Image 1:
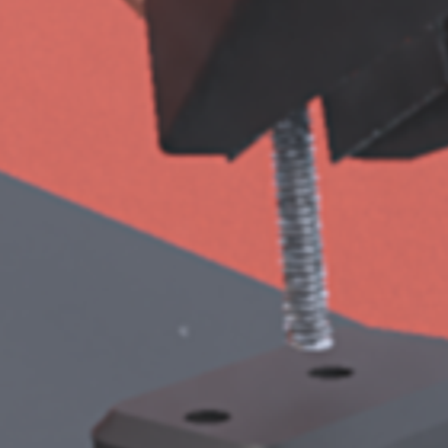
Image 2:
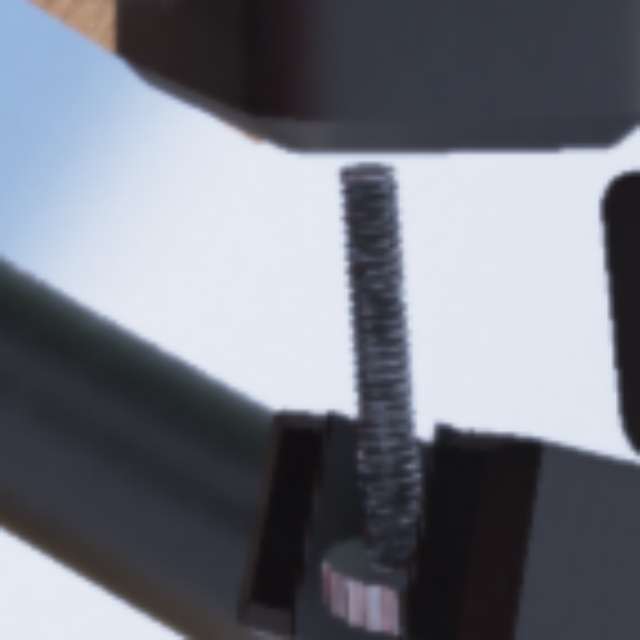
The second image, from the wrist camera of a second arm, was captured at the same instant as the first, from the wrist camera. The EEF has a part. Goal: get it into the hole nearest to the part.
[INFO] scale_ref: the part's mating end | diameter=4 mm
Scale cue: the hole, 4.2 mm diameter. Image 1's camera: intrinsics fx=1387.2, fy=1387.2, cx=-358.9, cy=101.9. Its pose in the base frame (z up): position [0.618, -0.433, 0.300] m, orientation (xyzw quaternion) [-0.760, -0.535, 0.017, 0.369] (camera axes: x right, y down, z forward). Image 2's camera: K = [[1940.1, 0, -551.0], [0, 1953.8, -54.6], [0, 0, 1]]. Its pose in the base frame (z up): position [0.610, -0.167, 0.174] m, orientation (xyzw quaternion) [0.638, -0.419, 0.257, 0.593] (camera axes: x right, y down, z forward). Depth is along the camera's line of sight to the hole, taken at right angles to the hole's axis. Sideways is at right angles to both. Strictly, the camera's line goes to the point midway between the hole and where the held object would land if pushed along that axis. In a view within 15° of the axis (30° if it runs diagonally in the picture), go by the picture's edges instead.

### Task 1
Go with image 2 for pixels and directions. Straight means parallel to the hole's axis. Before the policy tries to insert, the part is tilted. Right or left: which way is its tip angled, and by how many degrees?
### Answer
Left, 3 degrees

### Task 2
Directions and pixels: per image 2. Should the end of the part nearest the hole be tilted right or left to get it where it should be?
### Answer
right

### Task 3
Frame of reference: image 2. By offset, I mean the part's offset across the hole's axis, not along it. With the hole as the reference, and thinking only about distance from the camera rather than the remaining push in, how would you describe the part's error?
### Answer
Further from the camera than the target

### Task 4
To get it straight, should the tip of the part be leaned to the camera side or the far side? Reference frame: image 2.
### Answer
Lean it 3° to the far side.
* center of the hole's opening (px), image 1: (331, 372)
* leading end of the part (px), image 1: (309, 343)
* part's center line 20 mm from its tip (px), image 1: (292, 141)
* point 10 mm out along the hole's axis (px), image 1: (319, 273)
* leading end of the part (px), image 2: (367, 168)
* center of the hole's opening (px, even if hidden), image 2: (365, 116)
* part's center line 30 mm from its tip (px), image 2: (398, 588)
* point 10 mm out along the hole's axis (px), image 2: (367, 264)
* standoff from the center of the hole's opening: 4.3 mm
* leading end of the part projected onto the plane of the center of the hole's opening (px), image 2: (366, 106)
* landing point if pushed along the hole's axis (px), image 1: (314, 387)

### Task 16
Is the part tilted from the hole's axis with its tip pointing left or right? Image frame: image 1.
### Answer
left
